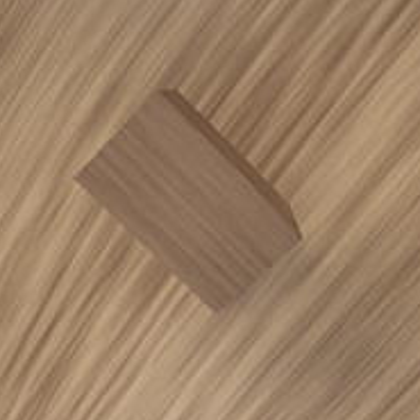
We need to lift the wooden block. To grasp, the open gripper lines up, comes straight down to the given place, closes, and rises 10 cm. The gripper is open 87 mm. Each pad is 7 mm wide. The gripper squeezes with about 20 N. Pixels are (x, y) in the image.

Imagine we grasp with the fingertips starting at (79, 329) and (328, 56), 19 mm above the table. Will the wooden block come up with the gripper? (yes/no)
yes
